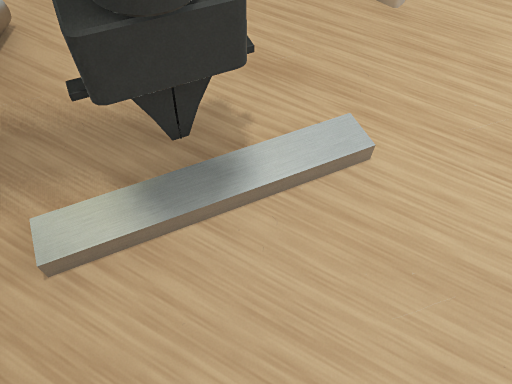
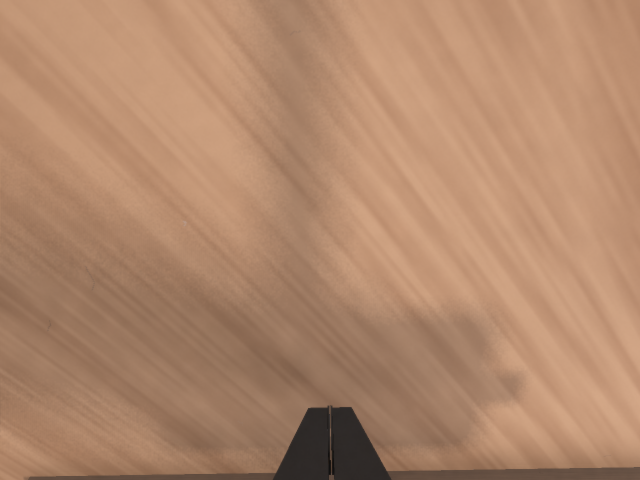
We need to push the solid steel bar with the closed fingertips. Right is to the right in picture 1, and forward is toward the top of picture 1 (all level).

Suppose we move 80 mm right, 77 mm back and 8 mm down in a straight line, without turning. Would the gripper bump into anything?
Yes
